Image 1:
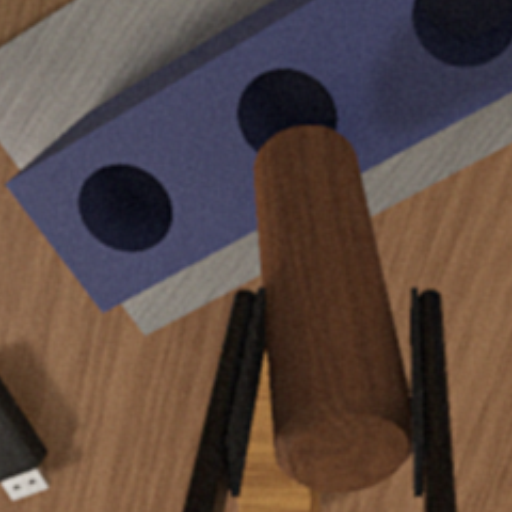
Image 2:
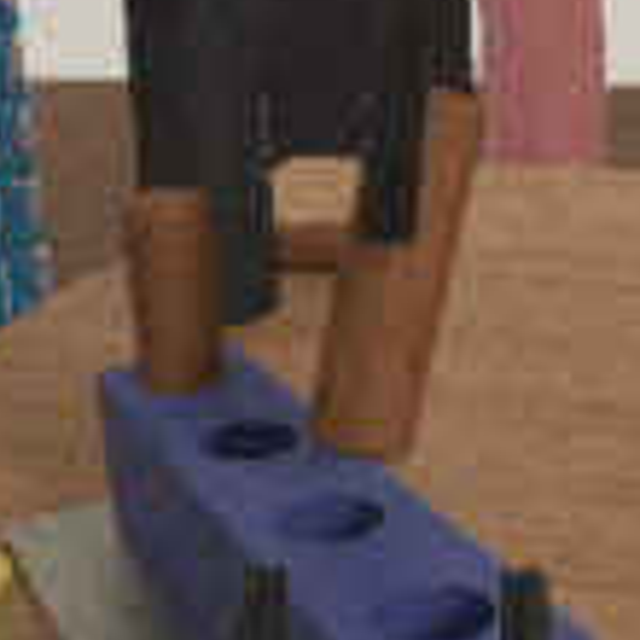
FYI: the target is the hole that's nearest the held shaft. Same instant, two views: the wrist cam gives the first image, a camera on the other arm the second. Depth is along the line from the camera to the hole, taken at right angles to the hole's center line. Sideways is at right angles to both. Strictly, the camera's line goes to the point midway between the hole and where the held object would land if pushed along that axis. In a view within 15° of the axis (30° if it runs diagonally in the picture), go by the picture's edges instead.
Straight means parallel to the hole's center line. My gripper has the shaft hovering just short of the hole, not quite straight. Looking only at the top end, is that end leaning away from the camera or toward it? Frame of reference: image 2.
Away from the camera.

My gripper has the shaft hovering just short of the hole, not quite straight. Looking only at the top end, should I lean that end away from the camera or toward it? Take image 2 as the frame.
Toward the camera.

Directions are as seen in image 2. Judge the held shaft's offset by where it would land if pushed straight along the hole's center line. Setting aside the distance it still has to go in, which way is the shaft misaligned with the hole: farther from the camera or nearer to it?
Farther

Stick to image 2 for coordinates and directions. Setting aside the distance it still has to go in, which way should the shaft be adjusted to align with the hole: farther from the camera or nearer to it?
Nearer

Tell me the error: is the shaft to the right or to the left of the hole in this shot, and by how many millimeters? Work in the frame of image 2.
To the right, 7 millimeters

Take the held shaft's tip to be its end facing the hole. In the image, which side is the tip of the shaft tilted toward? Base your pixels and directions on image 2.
Left
